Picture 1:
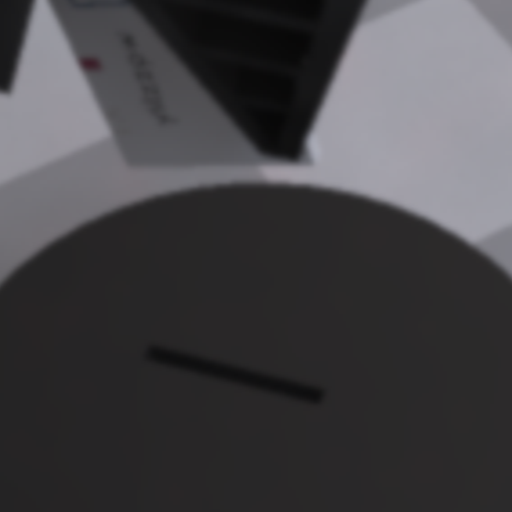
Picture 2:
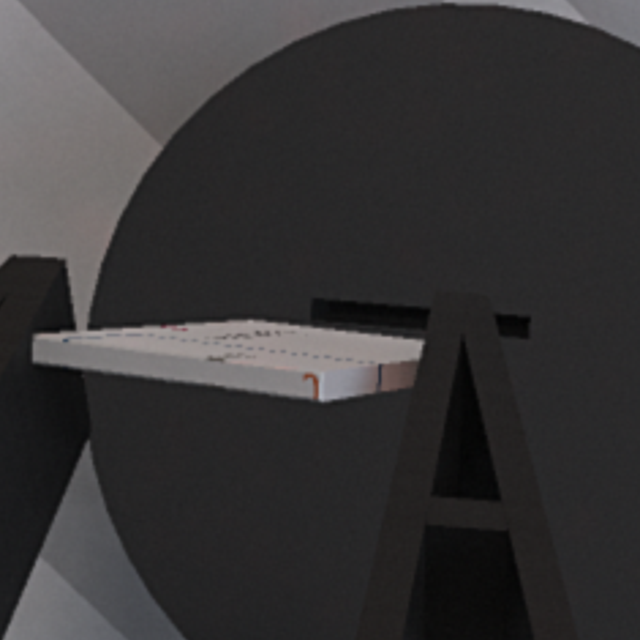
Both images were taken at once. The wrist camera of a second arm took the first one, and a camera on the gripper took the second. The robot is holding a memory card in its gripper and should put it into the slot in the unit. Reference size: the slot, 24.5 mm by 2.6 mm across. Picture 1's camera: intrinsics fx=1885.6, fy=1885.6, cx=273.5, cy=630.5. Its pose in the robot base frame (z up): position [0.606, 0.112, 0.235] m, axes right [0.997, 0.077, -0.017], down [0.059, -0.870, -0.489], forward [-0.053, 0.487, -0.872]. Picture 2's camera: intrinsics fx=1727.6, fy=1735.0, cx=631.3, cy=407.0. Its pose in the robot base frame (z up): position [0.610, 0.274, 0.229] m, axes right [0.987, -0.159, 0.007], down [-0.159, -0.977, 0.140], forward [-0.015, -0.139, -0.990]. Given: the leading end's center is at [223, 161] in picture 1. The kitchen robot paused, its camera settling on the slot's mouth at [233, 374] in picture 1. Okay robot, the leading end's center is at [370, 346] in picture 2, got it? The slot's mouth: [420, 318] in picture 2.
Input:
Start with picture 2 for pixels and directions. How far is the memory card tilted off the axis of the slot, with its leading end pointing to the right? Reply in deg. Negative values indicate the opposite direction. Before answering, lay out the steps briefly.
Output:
Leading end at [370, 346]
30 mm back along its center line: [187, 365]
If it were straight, that would be at [311, 389]
The difference has a component of 128.2 px to the left
At about 13.8 px/mm, that's 128.2 / 13.8 = 9.3 mm
Its tail end leans asin(9.3 / 30) = 18° that way, so its leading end points to the right
Final answer: 18

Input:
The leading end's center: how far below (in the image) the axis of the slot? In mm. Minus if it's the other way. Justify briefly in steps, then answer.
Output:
Leading end at [370, 346], slot at [420, 318]
Gap along the axis ≈ 38.4 mm
Pushed straight in, it lands at [419, 309]
Its miss has a component of 8.6 px toward the top of the picture
Scale that way ≈ 8.99 px/mm
Offset = 8.6 / 8.99 = 1.0 mm
Final answer: -1.0

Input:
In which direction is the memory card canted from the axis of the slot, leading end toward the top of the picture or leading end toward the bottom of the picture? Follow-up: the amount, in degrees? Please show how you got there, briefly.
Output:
Leading end at [370, 346]
30 mm back along its center line: [187, 365]
If it were straight, that would be at [311, 389]
The difference has a component of 21.6 px toward the top of the picture
At about 13.74 px/mm, that's 21.6 / 13.74 = 1.6 mm
Its tail end leans asin(1.6 / 30) = 3° that way, so its leading end points toward the bottom of the picture
Final answer: down, 3 deg

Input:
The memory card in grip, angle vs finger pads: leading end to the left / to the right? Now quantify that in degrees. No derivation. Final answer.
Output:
right, 18 deg
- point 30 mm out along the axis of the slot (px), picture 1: [224, 218]
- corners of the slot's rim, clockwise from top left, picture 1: [149, 344], [325, 389], [319, 405], [142, 358]
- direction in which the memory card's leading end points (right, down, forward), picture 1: [0.31, 0.57, 0.76]
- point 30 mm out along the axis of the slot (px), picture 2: [384, 346]
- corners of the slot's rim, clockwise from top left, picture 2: [311, 297], [530, 316], [529, 339], [310, 320]
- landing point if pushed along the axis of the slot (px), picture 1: [234, 368]
